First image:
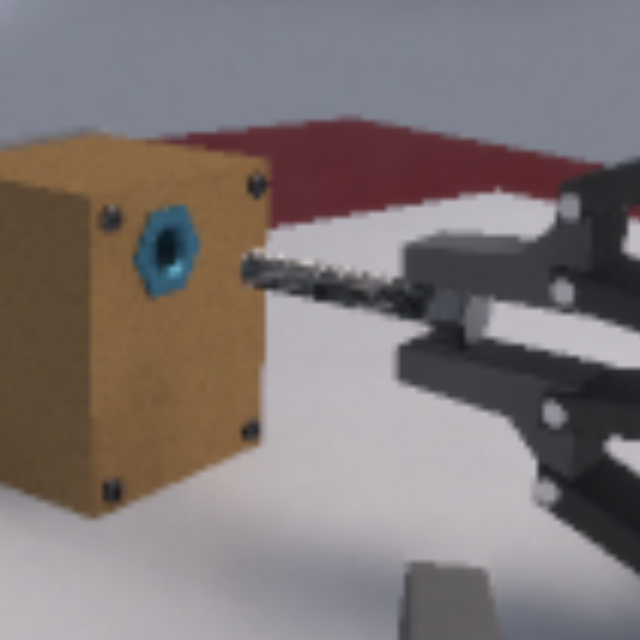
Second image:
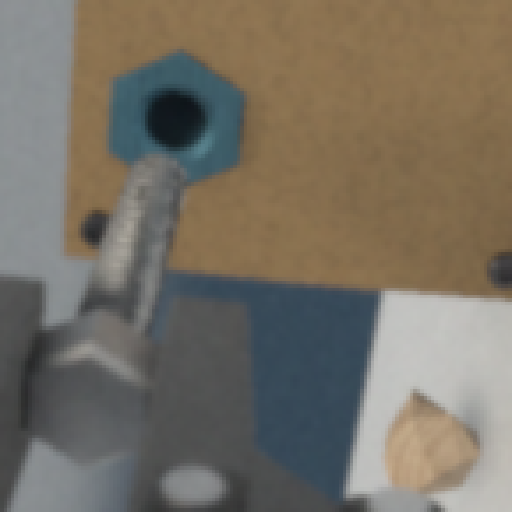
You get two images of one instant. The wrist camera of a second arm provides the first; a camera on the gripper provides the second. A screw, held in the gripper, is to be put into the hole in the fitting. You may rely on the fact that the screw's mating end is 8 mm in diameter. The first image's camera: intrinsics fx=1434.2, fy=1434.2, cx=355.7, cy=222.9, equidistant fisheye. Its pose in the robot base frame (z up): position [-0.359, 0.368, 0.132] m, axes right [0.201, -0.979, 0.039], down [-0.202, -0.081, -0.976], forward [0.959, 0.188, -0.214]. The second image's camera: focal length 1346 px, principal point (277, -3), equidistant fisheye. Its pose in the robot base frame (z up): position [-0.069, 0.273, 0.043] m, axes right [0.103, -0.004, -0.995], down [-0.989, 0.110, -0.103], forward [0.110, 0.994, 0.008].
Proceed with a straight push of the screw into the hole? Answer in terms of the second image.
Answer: Yes. It's lined up and straight, so guide it straight in.
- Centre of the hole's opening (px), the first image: (170, 251)
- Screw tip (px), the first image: (250, 267)
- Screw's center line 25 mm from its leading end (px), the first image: (348, 288)
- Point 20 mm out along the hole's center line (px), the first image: (242, 266)
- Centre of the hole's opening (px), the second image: (174, 124)
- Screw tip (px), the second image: (157, 181)
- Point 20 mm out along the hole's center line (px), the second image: (158, 179)
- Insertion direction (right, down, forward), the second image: [0.03, -0.26, 0.96]
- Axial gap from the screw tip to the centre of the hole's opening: 0.0217 m
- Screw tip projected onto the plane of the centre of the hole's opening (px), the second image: (175, 122)
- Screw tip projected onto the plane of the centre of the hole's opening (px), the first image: (171, 251)
